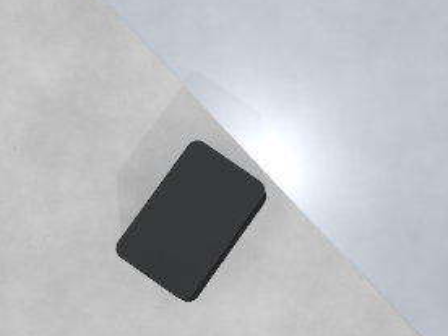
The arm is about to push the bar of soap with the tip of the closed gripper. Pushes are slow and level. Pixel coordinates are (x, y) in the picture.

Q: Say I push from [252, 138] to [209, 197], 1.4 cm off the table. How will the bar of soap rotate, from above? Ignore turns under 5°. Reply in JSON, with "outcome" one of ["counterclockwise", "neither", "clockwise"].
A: {"outcome": "neither"}

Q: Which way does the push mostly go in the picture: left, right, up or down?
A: down
